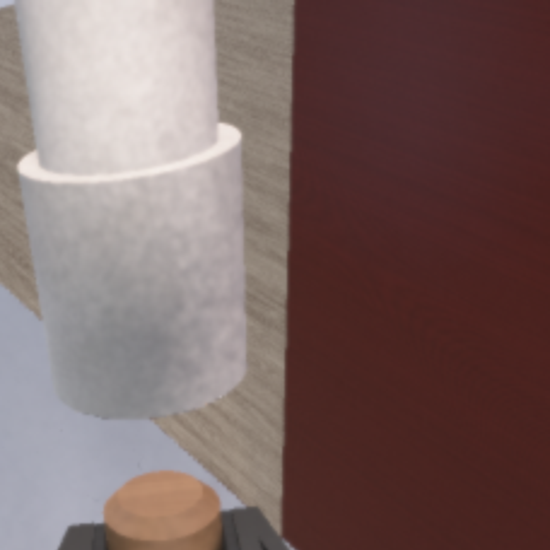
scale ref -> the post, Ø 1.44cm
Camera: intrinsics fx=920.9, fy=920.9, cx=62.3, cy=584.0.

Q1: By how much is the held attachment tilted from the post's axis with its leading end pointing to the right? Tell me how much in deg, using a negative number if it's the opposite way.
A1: 0
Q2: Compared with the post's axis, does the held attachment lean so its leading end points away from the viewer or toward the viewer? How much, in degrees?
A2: 0°
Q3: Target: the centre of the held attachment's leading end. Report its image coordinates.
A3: (148, 375)
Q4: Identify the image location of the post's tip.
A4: (159, 492)
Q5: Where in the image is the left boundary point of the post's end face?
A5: (117, 497)
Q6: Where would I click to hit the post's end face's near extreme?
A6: (162, 516)
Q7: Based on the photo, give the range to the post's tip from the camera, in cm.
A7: 11.3 cm
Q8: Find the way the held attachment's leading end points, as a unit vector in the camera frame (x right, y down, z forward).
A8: [0.14, 0.79, 0.60]
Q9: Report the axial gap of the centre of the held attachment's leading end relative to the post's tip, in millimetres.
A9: 15.5 mm
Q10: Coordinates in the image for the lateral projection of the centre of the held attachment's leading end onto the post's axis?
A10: (148, 375)
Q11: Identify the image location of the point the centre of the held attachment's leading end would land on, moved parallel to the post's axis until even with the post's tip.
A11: (159, 492)
